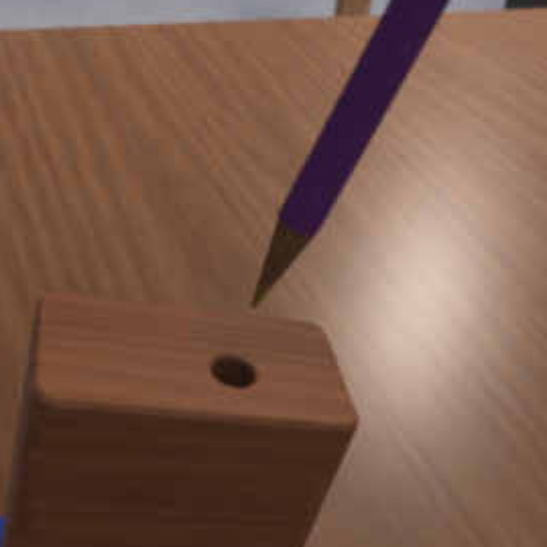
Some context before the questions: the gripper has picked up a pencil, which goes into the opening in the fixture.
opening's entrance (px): [233, 371]
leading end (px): [253, 306]
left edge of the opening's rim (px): [211, 364]
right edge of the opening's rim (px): [255, 378]
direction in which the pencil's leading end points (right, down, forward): [-0.39, 0.74, 0.55]
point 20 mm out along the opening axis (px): [264, 274]
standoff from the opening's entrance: 15.5 mm
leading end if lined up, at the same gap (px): [257, 297]
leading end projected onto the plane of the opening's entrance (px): [229, 380]

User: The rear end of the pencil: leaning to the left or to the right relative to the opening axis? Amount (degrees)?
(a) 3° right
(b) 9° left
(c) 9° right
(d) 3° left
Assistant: c

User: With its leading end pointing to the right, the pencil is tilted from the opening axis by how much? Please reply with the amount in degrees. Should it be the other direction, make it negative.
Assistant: -9

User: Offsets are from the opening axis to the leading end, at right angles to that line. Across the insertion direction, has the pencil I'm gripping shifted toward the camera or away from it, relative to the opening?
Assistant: It has shifted toward the camera.
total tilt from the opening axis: 9°
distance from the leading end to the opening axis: 2.9 mm
